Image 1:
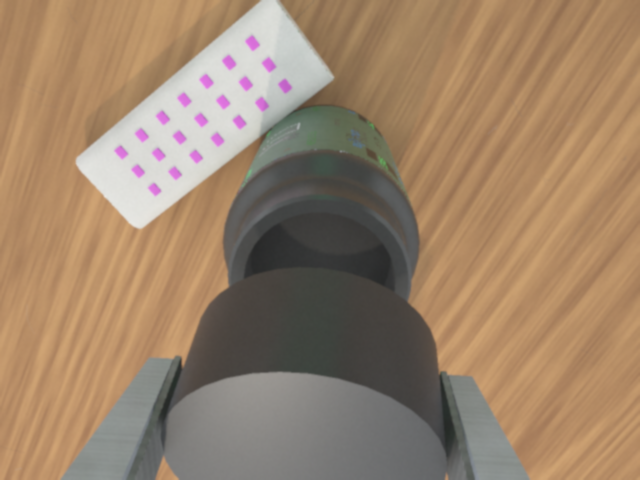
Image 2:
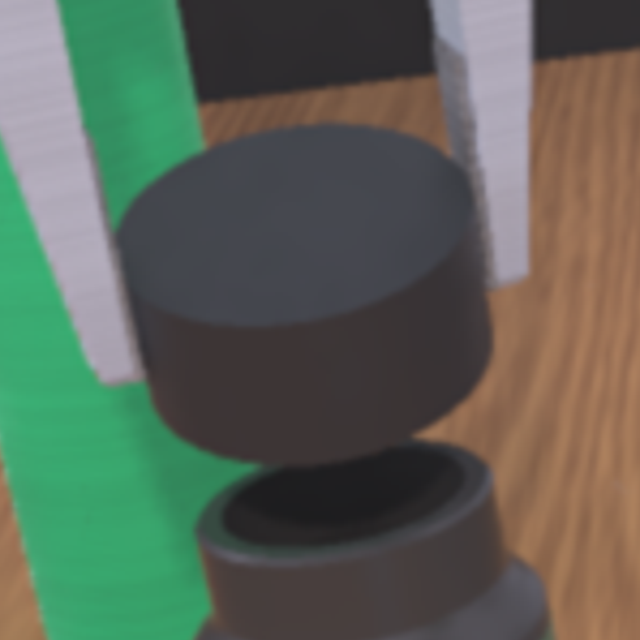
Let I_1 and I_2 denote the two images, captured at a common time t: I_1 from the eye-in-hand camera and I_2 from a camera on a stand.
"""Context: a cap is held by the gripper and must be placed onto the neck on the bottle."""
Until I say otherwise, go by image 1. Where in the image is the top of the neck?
(319,283)

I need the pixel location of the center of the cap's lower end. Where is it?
(315,357)

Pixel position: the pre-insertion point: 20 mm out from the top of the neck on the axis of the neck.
(317,321)

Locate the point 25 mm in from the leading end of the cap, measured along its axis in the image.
(303,454)

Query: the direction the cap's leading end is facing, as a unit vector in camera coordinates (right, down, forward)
[0.09, -0.62, 0.78]

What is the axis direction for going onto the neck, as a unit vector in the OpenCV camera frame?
[0.02, -0.38, 0.92]

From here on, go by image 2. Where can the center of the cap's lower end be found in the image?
(322,358)

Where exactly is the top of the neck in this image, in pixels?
(343,495)

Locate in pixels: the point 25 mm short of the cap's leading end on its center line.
(295,231)

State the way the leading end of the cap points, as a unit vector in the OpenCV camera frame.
[0.07, 0.78, 0.62]

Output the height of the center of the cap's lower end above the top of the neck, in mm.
27 mm

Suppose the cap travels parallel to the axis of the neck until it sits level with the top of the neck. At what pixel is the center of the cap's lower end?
(352,506)

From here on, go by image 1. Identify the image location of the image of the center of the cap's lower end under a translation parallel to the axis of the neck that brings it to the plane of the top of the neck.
(317,303)

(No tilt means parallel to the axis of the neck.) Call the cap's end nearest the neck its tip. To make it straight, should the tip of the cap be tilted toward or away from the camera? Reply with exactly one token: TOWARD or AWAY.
AWAY

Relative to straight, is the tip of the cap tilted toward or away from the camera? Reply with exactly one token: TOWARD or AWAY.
TOWARD

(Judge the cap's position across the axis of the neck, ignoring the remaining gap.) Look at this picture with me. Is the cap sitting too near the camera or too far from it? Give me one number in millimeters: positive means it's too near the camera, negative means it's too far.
-6 mm

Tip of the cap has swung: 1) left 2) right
2

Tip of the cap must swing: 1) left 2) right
1

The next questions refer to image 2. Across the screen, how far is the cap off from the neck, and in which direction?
1 mm to the right

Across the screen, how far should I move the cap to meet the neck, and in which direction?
1 mm to the left
